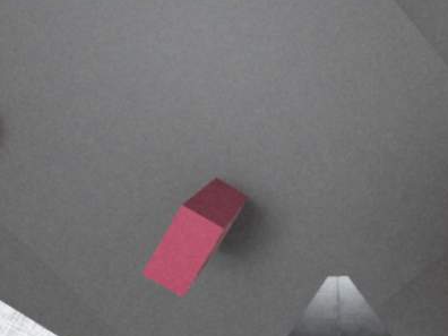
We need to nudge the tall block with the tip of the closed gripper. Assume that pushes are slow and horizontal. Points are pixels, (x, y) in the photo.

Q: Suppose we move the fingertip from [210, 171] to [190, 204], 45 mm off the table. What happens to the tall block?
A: It slides, and turns counterclockwise by about 20° (seen from above).

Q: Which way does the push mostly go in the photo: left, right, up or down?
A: down
